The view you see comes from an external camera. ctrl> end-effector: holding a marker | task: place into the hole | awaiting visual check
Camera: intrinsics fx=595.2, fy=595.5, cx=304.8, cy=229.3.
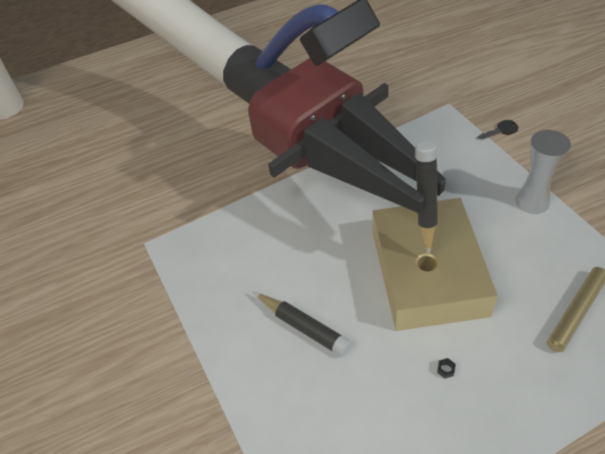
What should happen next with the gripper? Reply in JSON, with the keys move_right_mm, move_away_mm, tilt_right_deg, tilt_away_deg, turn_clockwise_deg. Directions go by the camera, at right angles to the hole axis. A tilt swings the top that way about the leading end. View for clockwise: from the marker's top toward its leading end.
{"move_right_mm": -0.4, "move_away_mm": -2.8, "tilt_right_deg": 6, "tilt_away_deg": -15, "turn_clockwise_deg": 0}
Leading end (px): [428, 254]
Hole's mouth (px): [426, 262]
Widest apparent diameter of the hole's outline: 20 px
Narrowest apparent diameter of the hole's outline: 15 px
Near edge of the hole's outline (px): [426, 270]
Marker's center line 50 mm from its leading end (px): [427, 202]
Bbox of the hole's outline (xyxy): [417, 254, 436, 270]
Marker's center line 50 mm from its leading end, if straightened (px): [433, 214]
